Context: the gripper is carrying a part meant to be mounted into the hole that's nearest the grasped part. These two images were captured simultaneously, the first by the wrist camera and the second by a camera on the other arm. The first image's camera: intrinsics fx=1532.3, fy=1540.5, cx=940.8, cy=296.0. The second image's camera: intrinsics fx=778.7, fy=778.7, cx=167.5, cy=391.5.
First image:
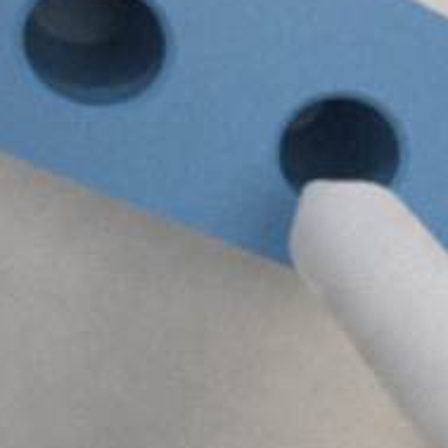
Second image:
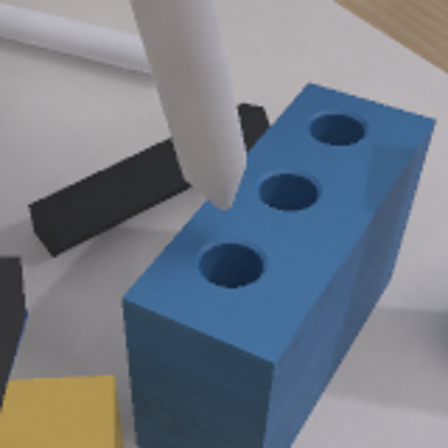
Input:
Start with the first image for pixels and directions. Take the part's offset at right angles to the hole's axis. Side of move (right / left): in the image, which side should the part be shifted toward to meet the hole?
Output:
Right

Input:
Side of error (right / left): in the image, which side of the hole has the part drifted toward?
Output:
Left

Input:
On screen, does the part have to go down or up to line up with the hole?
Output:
Up

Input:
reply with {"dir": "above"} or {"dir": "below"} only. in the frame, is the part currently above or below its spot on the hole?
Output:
{"dir": "below"}

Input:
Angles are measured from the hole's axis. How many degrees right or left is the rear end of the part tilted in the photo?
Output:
8° right.

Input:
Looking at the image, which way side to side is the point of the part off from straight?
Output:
Left

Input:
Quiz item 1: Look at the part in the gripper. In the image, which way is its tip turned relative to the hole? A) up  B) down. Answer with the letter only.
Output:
A
